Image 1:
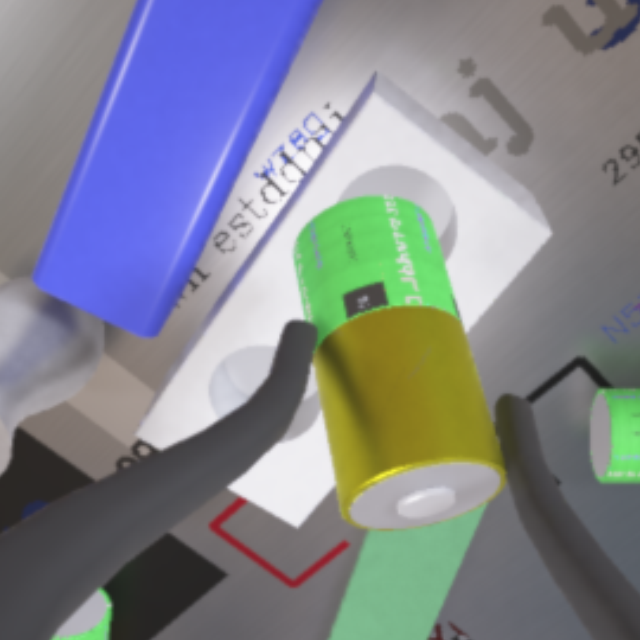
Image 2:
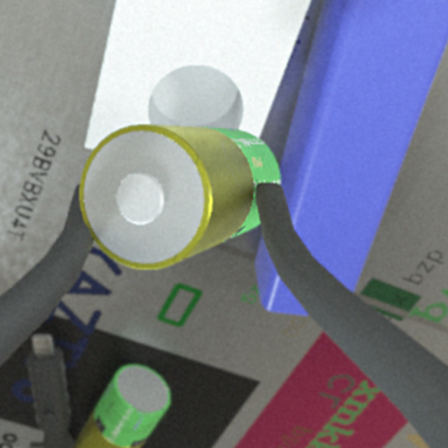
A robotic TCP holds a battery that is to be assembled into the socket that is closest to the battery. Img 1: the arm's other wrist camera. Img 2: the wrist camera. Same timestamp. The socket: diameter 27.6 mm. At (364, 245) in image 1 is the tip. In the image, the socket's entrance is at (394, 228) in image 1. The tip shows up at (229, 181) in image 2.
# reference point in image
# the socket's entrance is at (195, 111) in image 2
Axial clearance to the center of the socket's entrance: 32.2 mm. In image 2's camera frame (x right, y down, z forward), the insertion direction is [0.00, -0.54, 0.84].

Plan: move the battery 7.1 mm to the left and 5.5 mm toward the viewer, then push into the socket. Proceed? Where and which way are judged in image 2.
No. Swing the battery's tail end 19 deg to the right and 28 deg away from the viewer, pivoting on its tip. Then make that move, and slide it straight in.
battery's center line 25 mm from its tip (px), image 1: (392, 361)
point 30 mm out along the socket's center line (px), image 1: (394, 278)
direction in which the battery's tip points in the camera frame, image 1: [-0.21, -0.86, 0.47]
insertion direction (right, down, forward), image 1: [-0.01, -0.49, 0.87]
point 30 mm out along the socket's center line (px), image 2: (198, 160)
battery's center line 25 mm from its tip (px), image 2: (192, 188)
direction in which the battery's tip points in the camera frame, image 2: [0.38, -0.11, 0.92]
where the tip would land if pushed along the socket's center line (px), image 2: (221, 126)
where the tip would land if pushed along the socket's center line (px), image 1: (369, 195)

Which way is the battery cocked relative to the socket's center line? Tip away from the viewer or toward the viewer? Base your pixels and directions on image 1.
toward
